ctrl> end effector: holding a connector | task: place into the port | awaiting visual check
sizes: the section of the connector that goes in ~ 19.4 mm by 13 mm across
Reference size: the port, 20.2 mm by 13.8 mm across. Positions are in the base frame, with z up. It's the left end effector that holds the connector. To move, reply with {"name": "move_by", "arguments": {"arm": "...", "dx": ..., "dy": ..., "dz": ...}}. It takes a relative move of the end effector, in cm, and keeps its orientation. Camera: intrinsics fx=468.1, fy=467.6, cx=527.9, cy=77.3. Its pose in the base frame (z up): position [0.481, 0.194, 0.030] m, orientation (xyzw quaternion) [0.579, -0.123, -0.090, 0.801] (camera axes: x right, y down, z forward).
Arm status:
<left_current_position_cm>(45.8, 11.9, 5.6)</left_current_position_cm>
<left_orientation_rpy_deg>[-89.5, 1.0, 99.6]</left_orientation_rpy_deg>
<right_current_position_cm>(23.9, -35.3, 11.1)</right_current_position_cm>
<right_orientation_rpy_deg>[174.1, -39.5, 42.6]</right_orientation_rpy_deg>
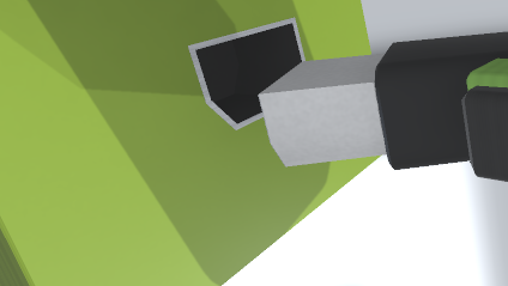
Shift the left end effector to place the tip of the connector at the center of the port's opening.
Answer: {"name": "move_by", "arguments": {"arm": "left", "dx": -1.0, "dy": -0.5, "dz": -0.6}}

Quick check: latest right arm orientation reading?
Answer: [174.1, -39.5, 42.6]
